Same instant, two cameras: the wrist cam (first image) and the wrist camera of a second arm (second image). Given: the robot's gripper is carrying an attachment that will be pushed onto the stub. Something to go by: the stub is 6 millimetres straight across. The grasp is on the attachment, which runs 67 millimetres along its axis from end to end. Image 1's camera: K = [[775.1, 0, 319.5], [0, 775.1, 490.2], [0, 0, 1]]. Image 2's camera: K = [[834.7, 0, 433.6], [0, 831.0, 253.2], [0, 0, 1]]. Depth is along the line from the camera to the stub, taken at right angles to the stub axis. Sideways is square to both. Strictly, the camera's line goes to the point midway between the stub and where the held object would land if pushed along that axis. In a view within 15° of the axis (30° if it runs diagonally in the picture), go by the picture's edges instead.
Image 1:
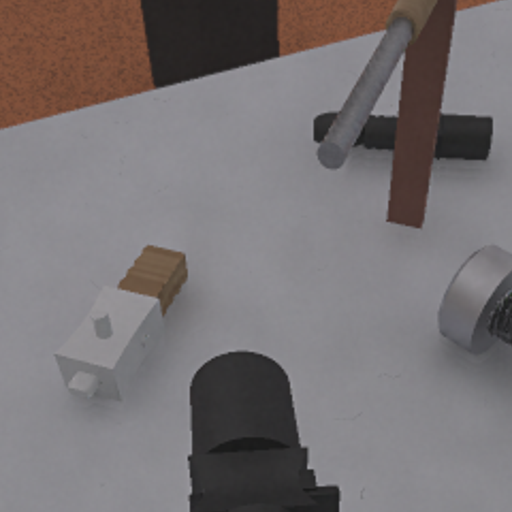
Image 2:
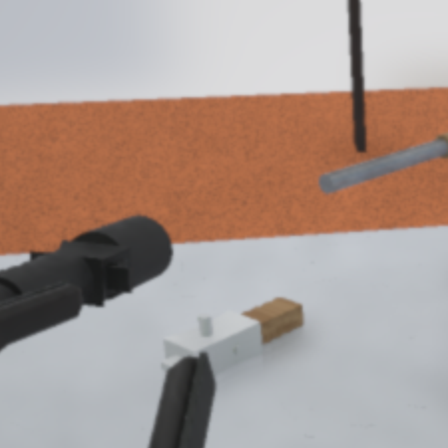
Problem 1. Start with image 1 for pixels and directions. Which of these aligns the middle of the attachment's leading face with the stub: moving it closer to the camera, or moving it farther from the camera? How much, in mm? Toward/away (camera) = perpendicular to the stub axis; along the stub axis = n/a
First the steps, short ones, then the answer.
Image 1: leading end at (240, 390), stub at (330, 156)
Image 2: leading end at (143, 247), stub at (325, 184)
Let g be the gap along the axis, d the offset away from image 1's camera, and s the offset to the right in image 1
s ≈ 5.5 mm
In image 1 it looks 35.6 mm out along the axis: 0.58 g + 0.81 d - 0.02 s = 35.6
In image 2 it looks 1.1 mm across the axis (down is positive): 0.71 d + 0.7 s = 1.1
Solving: g = 67.0 mm, d = -3.9 mm
=> Farther, 3.9 mm
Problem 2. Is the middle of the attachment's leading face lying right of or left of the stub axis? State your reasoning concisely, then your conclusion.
Leading end at (240, 390), stub at (330, 156)
Gap along the axis ≈ 67.0 mm
Pushed straight on, it lands at (362, 155)
Its miss has a component of 27.5 px right
Scale that way ≈ 5.0 px/mm
Offset = 27.5 / 5.0 = 5.5 mm
=> Right
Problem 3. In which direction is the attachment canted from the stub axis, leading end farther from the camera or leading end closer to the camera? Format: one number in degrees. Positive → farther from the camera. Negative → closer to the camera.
18
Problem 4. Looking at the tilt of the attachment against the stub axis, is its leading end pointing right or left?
Left
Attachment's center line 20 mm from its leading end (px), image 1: (250, 484)
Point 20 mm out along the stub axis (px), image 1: (299, 212)
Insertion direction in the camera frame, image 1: [0.31, -0.78, 0.55]
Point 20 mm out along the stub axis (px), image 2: (275, 200)
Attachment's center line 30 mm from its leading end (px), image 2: (63, 280)
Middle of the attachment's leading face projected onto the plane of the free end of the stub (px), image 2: (341, 183)
